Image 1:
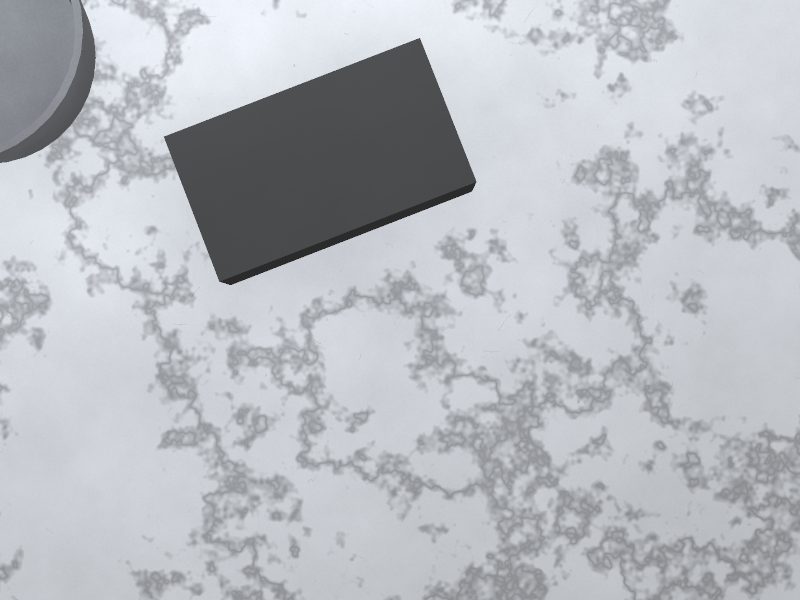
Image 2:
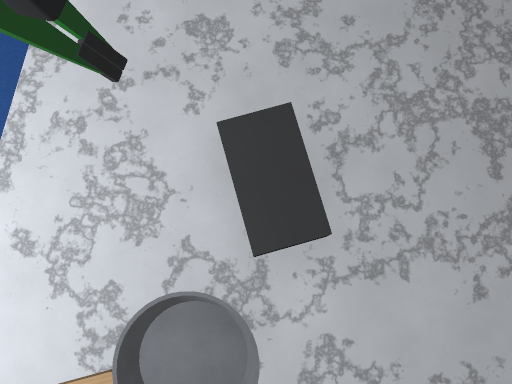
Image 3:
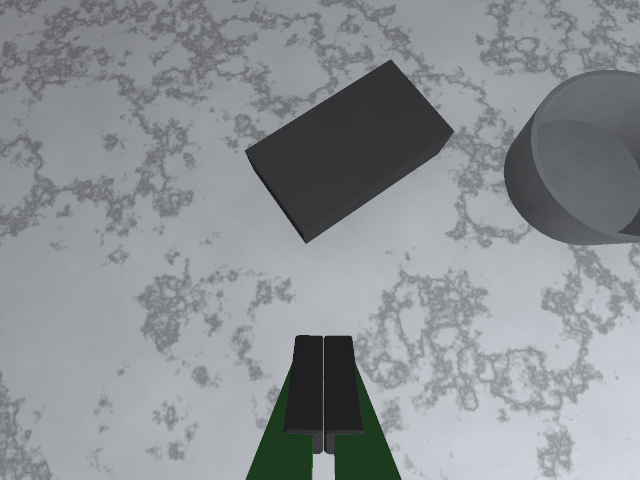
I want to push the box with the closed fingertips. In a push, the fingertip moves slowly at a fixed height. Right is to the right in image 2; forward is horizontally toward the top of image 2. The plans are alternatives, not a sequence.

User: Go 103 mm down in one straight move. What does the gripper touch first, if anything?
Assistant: Nothing

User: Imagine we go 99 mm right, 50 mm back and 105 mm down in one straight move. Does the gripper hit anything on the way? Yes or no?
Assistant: Yes

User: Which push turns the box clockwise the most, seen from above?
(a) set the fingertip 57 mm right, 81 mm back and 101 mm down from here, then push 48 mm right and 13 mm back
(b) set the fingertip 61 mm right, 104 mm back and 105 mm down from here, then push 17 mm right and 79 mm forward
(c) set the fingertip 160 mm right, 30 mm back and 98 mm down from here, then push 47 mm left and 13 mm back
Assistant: (b)

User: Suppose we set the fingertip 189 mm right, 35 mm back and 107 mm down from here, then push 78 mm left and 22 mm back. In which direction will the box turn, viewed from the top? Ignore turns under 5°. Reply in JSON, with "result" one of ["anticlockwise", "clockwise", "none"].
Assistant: {"result": "none"}

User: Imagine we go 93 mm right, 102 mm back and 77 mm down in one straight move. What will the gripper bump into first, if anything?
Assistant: Nothing

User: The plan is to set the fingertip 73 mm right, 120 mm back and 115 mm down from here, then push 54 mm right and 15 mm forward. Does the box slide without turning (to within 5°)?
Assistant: No.

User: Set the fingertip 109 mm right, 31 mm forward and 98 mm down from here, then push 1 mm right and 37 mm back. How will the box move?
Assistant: It slides along with almost no turn.

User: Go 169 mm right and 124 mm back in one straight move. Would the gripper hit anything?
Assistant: No.

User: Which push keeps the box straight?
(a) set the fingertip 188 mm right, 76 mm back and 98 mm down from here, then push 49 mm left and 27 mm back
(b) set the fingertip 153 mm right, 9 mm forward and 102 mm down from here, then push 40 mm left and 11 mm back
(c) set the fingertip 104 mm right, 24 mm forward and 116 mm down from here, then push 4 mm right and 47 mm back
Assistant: (c)
